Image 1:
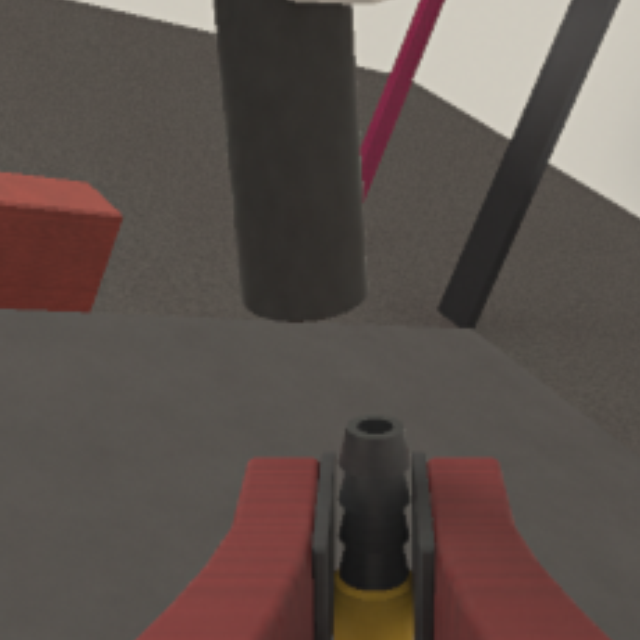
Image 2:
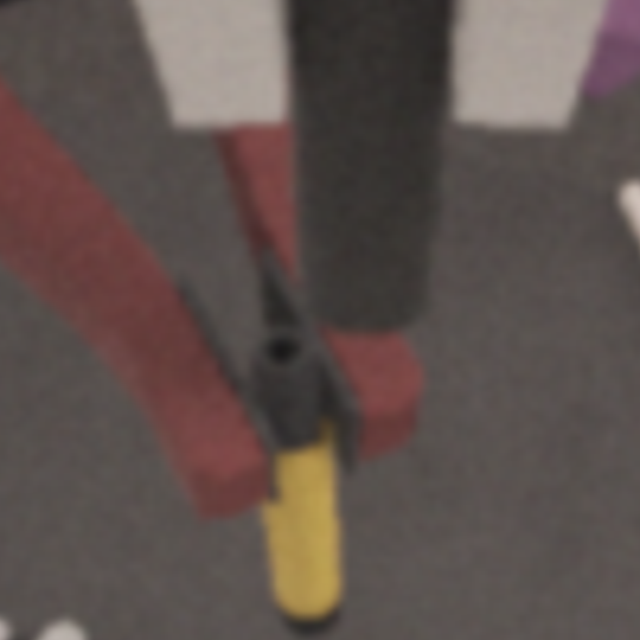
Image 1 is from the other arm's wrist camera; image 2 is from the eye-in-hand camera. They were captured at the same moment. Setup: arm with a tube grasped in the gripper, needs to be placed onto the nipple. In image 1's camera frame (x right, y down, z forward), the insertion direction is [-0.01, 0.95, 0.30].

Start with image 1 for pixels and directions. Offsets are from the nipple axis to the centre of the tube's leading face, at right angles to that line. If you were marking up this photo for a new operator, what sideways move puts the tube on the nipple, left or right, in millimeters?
Right, 6.9 mm
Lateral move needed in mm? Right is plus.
6.9 mm
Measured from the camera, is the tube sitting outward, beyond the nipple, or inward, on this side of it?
Outward
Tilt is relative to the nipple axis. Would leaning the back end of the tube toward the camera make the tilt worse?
Yes
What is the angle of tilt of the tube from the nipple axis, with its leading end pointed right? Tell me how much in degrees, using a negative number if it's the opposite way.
3.4
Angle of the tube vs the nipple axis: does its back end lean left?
yes
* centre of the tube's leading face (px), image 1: [305, 296]
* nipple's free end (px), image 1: [375, 426]
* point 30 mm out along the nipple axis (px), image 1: [377, 128]
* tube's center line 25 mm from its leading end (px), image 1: [286, 49]
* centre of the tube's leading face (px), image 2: [365, 289]
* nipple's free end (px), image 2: [282, 350]
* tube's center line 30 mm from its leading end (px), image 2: [370, 54]
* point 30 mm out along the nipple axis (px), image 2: [263, 166]
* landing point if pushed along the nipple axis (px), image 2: [366, 356]
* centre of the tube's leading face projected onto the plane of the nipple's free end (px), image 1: [306, 407]
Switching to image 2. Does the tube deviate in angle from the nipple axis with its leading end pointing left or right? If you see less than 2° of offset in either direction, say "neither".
neither
